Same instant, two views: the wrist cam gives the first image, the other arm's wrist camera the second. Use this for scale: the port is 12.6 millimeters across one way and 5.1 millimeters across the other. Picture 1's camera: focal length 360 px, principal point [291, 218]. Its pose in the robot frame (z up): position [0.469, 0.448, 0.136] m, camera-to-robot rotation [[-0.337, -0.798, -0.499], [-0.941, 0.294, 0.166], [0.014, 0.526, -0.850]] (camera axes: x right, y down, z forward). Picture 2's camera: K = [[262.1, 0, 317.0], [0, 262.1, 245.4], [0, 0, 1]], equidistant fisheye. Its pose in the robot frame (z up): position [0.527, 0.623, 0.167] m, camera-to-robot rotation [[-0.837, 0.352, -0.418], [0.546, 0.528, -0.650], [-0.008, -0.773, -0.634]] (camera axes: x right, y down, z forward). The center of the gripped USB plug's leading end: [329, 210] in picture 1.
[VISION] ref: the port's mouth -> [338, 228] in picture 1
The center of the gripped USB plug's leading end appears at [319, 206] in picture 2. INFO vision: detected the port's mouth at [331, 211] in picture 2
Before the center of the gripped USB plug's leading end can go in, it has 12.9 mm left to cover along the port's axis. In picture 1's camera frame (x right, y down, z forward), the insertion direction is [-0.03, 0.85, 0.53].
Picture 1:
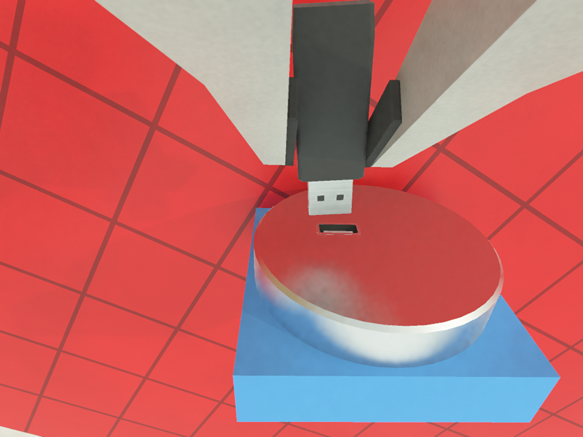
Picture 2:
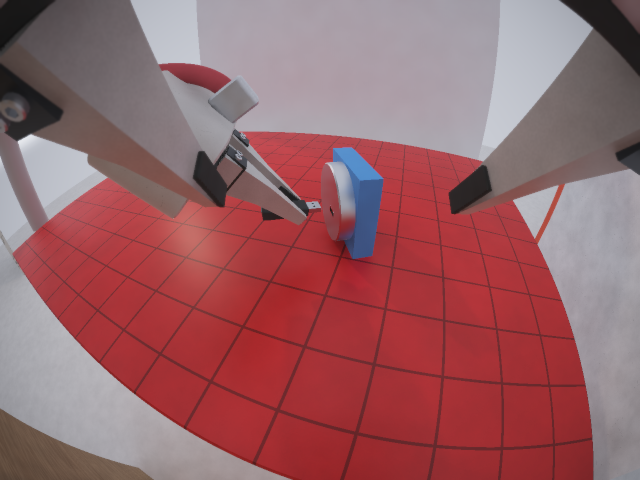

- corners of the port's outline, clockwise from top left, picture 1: [318, 224], [355, 224], [358, 233], [319, 232]
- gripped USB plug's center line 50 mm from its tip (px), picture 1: [332, 12]
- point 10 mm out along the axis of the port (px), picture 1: [341, 202]
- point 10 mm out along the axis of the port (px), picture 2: [321, 212]
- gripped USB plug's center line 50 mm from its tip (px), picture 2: [263, 212]
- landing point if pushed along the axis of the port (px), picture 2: [333, 204]
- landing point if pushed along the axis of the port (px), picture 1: [325, 246]
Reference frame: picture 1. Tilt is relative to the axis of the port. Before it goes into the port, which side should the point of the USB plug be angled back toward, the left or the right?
It should be angled back toward the left.
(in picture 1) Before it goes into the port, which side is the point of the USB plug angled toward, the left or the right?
It's angled toward the right.
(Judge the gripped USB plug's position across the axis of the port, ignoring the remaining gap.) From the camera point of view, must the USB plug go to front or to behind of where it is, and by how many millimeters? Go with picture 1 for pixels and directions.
To behind, 10.8 mm
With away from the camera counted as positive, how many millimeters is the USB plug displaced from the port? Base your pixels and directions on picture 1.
-10.8 mm
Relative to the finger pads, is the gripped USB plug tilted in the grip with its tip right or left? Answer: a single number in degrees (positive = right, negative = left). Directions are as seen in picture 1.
5
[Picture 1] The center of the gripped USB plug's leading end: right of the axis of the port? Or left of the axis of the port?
left
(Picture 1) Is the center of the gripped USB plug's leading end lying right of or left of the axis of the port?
left
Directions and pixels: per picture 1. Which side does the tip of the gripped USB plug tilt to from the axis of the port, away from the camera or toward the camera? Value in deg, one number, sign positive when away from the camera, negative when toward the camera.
5
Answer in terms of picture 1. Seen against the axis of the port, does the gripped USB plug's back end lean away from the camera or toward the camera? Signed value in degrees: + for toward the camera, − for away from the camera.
5
